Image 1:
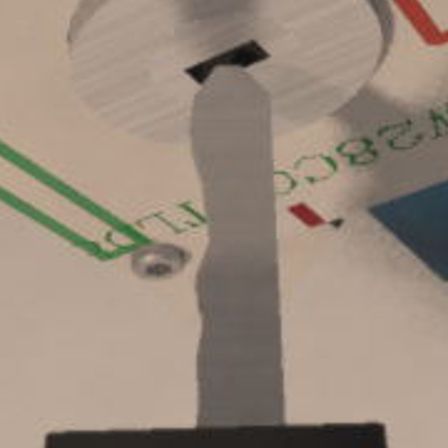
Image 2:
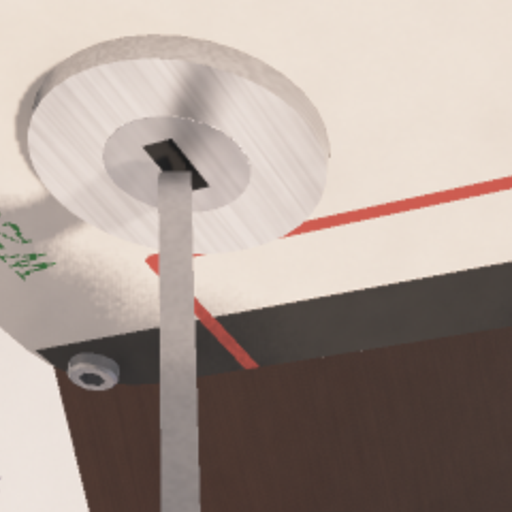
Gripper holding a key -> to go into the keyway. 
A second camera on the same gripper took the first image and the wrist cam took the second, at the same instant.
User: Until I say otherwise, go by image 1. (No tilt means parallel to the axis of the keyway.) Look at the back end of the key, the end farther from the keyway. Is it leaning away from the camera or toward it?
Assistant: Toward it
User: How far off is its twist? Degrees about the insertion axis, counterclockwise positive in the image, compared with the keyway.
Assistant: -29
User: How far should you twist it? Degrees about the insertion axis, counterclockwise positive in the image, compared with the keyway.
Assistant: +29
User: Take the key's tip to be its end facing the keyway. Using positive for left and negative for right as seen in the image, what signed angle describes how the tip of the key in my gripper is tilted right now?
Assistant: -4°
